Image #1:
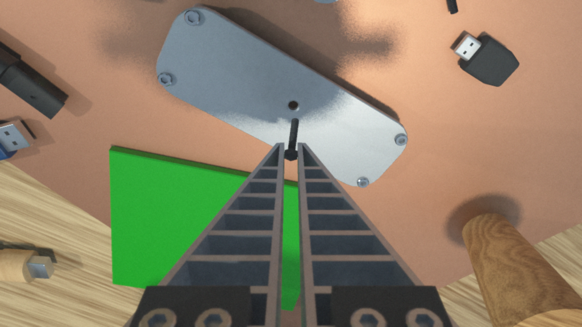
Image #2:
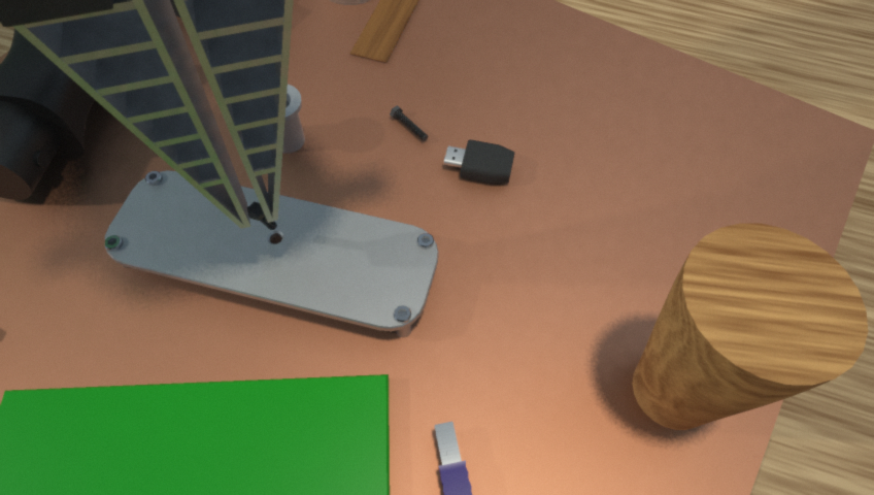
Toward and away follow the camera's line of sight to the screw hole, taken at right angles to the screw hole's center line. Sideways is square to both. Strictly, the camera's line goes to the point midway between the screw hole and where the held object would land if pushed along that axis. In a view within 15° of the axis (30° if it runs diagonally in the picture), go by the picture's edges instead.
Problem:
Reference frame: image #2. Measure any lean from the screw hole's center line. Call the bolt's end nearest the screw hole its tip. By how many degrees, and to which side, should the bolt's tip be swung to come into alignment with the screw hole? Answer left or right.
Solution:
8.3 degrees, left
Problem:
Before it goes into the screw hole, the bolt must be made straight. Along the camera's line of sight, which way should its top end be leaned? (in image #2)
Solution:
Away from the camera
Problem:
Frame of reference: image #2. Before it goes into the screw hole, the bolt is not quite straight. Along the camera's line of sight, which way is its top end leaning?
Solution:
Toward the camera
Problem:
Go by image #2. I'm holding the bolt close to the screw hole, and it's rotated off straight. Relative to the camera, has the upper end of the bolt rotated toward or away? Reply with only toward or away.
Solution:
toward
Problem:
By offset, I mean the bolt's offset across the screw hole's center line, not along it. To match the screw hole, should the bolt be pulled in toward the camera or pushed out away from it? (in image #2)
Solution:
Pushed out
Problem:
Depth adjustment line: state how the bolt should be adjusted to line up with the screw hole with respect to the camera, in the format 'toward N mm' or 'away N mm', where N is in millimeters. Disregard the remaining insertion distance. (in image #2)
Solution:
away 1.8 mm
